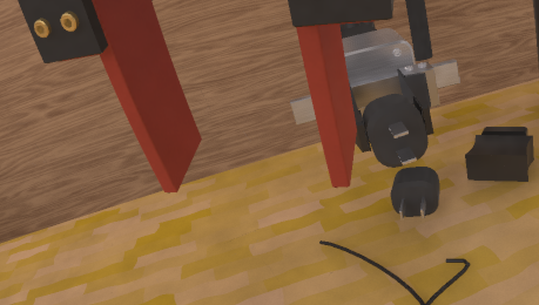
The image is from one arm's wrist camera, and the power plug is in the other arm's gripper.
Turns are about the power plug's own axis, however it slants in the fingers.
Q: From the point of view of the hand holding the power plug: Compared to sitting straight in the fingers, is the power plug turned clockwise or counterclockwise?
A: Clockwise
